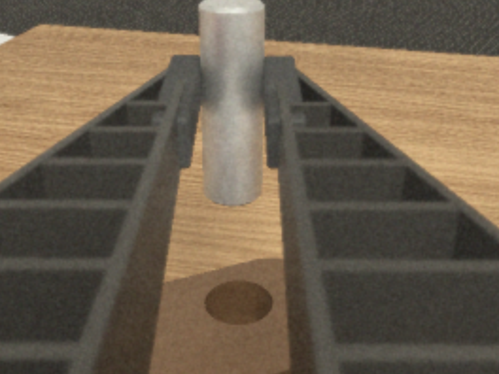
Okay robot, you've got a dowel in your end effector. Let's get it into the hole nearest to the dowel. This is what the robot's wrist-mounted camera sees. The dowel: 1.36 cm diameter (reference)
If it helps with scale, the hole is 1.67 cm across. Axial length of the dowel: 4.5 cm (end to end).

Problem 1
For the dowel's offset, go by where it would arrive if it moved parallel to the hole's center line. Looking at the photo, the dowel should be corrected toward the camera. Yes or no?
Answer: Yes
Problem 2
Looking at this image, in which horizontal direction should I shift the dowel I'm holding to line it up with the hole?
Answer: To the right.
